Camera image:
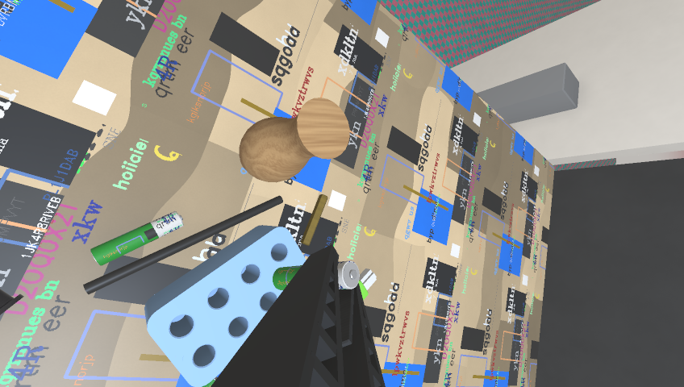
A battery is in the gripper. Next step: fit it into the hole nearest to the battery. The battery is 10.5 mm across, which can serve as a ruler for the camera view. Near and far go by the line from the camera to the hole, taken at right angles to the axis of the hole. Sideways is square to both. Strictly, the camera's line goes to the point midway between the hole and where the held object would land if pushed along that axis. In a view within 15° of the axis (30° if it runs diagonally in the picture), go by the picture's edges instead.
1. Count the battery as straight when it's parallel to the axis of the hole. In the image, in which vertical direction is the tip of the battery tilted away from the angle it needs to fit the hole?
Down
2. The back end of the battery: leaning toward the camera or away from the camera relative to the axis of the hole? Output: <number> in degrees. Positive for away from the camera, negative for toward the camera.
8
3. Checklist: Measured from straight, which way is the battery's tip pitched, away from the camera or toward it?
The tip is pitched 8° toward the camera.
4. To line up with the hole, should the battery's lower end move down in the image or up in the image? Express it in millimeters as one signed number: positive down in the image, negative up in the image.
4.1
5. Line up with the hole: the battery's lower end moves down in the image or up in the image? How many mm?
4.1 mm down
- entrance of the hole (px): (251, 273)
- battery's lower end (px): (281, 278)
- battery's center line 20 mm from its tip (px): (309, 276)
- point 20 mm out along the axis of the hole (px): (263, 279)
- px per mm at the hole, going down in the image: 1.8
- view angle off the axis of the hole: 21°
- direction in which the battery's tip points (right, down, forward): [-0.74, 0.22, 0.63]
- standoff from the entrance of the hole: 42.8 mm
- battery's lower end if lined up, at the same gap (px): (280, 288)
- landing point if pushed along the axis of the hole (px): (251, 265)
